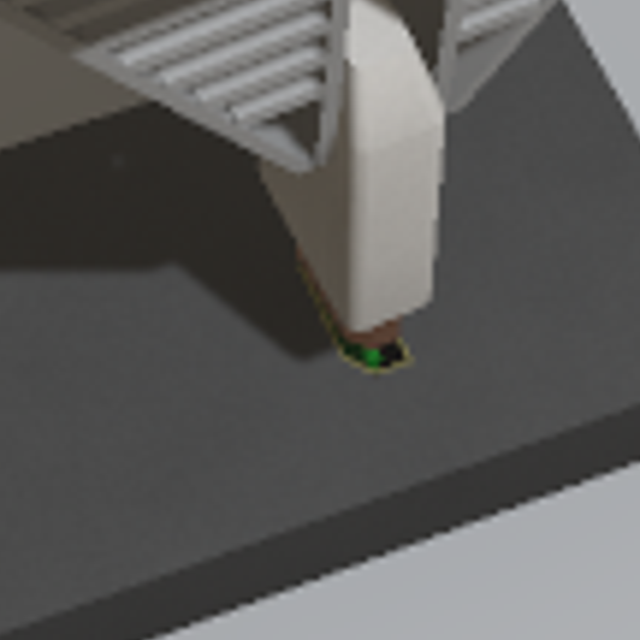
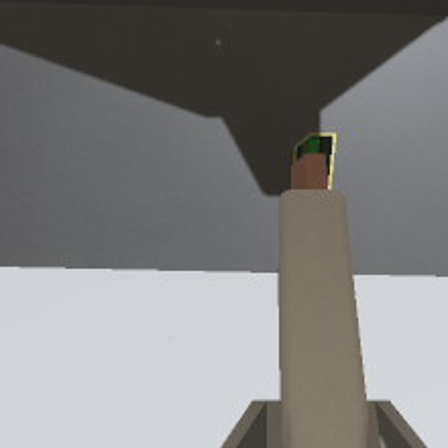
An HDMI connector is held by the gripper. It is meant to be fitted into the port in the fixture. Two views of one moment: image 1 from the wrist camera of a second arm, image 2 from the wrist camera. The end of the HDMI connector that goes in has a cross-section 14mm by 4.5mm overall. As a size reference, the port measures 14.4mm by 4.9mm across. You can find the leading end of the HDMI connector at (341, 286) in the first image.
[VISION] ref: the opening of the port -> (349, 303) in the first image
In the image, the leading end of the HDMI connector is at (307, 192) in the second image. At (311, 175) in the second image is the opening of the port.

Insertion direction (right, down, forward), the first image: [0.00, 0.54, 0.84]
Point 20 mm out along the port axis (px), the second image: (323, 295)
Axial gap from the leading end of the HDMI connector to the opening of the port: 3.4 mm
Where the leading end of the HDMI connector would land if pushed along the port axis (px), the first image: (340, 305)
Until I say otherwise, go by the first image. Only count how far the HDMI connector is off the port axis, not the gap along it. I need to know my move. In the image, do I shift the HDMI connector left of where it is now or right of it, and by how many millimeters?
Right of it, 0.8 mm
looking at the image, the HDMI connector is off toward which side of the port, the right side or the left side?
the left side
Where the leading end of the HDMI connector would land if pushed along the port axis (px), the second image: (305, 174)
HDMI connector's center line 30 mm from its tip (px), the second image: (319, 399)
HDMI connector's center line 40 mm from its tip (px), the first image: (350, 25)
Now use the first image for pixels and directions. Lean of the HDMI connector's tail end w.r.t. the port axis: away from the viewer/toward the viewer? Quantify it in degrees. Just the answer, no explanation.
Toward, 0.6°
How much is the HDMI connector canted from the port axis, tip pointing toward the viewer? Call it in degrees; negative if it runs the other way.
-0.6
